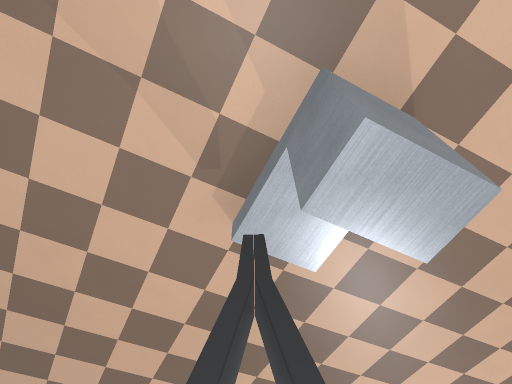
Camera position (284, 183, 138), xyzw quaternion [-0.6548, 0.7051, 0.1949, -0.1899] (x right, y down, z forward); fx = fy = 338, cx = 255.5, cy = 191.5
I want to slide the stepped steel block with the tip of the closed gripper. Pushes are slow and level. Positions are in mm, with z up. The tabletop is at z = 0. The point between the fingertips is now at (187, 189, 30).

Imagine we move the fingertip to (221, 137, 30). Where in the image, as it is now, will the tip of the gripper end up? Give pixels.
(390, 174)

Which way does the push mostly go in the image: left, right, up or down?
right

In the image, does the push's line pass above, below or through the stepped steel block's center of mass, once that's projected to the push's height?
Below it

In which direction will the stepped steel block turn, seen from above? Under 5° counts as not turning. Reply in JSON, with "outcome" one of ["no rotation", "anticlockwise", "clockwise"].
{"outcome": "anticlockwise"}

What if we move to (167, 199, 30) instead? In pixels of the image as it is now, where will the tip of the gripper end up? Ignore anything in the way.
(236, 288)

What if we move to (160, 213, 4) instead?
(213, 261)

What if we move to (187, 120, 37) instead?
(426, 255)

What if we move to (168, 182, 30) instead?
(272, 283)

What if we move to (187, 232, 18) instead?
(161, 241)

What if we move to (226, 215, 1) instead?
(188, 144)

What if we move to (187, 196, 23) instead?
(239, 243)
